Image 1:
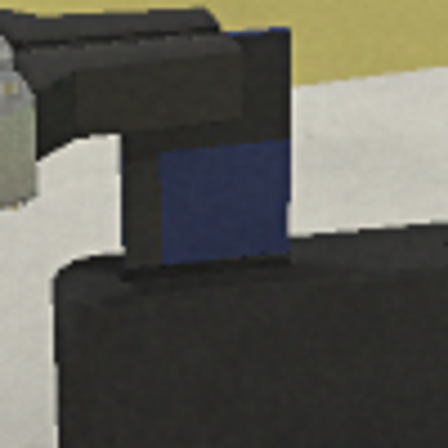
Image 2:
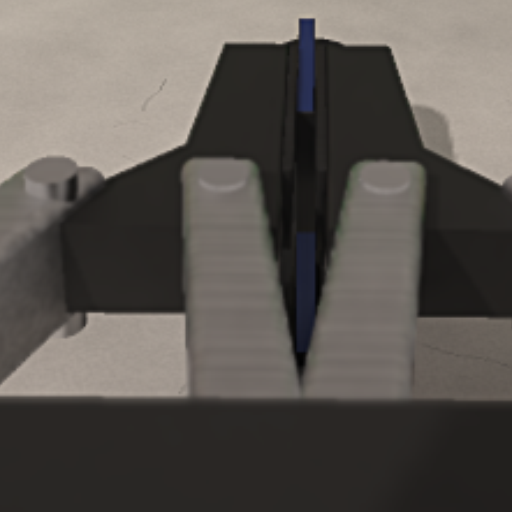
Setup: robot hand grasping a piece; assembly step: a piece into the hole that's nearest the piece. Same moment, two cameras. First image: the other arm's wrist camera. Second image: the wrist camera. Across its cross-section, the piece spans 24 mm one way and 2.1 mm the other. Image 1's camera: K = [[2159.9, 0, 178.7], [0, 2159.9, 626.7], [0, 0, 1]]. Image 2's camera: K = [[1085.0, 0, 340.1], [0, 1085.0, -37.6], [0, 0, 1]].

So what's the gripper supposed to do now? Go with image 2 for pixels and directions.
It's lined up and straight, so guide it straight in.
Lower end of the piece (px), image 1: x=206, y=258
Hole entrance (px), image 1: x=206, y=267
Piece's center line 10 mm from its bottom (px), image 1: x=205, y=191
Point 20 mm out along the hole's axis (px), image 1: x=207, y=133
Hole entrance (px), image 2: x=307, y=295
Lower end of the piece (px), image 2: x=306, y=286
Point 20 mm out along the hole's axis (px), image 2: x=310, y=159
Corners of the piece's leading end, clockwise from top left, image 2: x=300, y=230, x=315, y=230, x=314, y=353, x=296, y=353
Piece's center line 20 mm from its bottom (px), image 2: x=306, y=150
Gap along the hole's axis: 1.4 mm
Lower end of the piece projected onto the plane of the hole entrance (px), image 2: x=306, y=295
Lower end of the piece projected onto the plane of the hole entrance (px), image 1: x=206, y=267
